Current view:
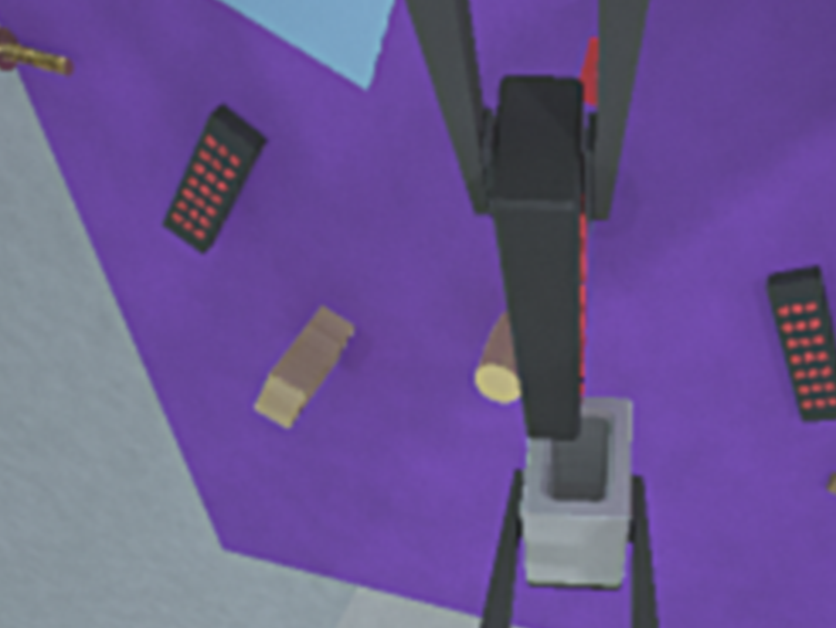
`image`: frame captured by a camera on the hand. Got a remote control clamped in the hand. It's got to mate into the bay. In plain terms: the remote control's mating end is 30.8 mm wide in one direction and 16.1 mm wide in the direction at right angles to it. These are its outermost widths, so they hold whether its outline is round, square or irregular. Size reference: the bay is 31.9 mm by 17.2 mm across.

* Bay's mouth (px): [579, 452]
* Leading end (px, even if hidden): [554, 394]
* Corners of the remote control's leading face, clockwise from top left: [534, 351], [579, 353], [576, 439], [529, 437]
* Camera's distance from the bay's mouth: 25.0 cm
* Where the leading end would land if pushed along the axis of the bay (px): [555, 406]
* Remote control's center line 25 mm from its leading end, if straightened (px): [554, 333]
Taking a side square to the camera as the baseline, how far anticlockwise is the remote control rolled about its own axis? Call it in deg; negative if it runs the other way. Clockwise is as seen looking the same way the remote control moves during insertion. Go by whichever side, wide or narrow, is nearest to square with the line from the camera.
-6
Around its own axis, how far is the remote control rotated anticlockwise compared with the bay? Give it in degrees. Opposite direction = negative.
1
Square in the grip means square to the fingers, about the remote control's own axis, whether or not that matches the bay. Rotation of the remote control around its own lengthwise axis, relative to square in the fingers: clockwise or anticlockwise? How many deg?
0°
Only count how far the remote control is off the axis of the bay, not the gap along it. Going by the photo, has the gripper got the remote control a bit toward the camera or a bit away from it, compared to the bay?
A bit away from the camera, 17.7 mm.
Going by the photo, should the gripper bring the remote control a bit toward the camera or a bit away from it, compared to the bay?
A bit toward the camera, 17.7 mm.
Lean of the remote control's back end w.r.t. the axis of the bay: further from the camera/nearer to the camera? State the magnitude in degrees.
16° nearer
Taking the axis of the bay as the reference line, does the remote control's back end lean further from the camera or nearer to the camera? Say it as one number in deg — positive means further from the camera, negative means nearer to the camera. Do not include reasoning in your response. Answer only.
-16
